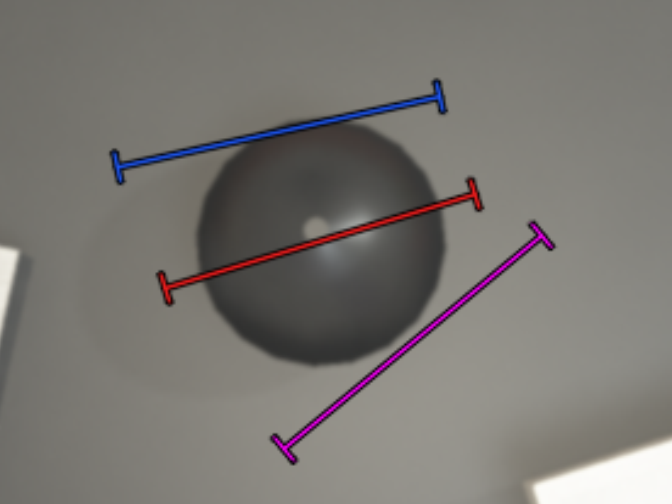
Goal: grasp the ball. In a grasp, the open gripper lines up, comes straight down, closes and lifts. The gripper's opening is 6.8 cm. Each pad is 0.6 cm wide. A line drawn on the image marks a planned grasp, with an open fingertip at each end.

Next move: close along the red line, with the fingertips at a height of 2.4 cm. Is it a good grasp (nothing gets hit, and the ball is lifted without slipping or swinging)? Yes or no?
Yes
